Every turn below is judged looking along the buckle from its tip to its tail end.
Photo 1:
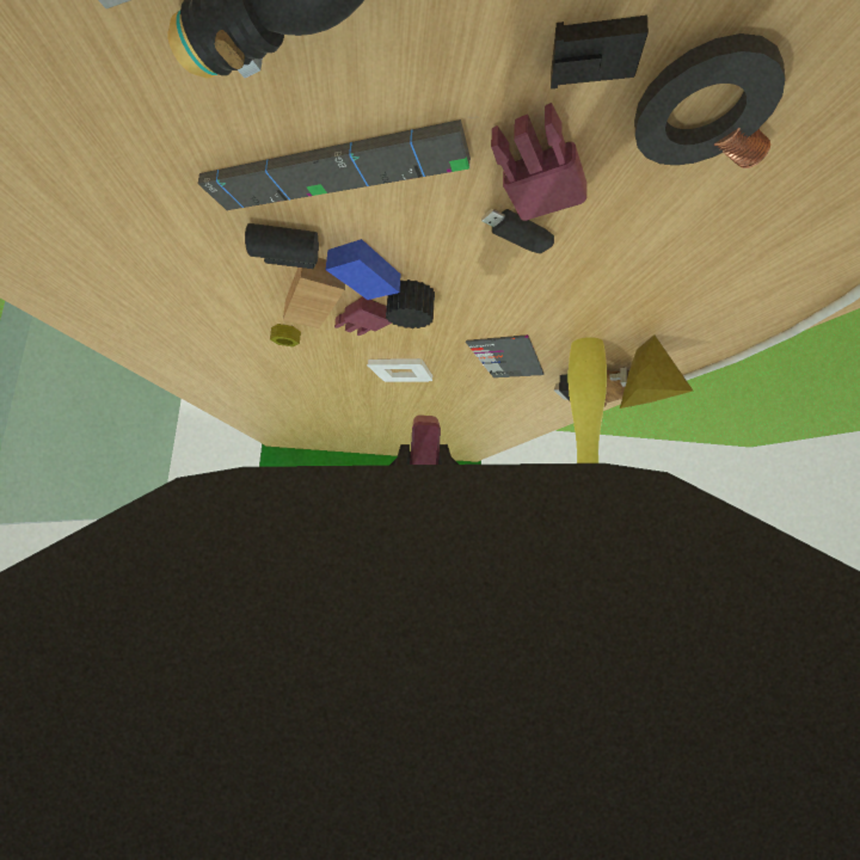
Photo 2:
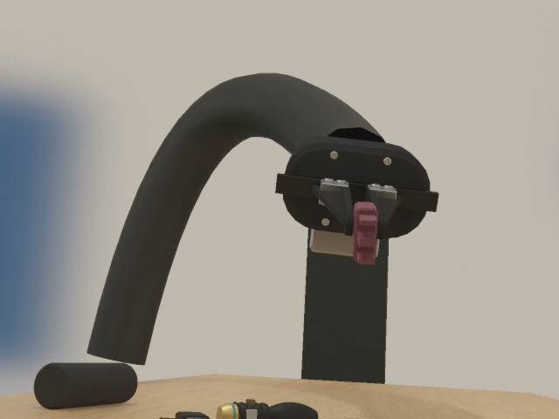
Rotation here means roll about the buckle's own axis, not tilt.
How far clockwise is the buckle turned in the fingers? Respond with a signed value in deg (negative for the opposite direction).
-4

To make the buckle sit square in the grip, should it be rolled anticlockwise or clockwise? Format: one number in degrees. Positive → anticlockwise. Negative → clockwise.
-4
